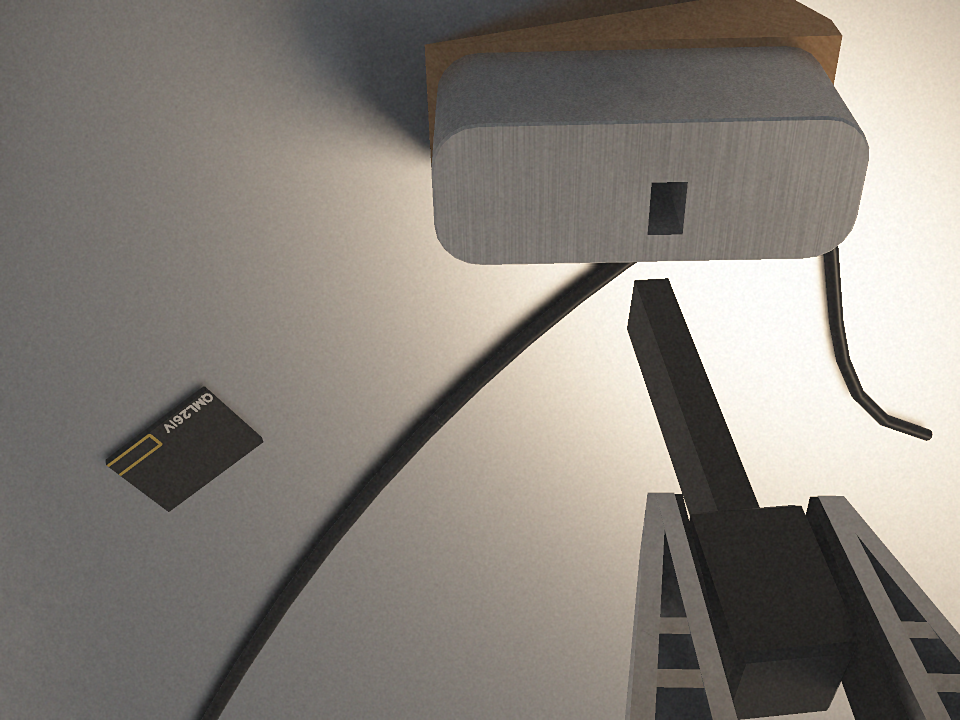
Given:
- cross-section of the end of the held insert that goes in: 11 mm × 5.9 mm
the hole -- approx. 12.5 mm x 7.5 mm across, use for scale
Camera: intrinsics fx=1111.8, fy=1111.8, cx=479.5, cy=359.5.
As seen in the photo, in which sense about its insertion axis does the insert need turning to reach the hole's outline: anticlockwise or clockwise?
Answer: anticlockwise
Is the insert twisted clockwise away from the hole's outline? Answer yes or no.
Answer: Yes
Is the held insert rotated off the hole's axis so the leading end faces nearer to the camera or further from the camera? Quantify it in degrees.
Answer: 8 deg nearer
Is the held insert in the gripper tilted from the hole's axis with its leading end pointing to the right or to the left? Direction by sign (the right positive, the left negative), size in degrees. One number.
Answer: -5
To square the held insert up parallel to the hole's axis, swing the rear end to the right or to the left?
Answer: left
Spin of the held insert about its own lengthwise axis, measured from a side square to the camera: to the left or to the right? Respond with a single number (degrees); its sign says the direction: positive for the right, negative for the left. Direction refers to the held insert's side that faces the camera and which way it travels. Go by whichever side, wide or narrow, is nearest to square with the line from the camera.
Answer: +22
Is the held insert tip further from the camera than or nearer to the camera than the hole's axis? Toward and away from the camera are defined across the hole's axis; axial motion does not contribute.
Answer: nearer
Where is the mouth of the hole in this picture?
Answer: [667, 208]
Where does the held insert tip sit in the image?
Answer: [646, 302]
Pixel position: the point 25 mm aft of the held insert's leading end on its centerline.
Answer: [684, 404]
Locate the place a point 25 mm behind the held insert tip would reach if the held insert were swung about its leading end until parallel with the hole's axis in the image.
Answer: [666, 392]
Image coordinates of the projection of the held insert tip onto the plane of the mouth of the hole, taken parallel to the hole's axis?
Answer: [620, 178]
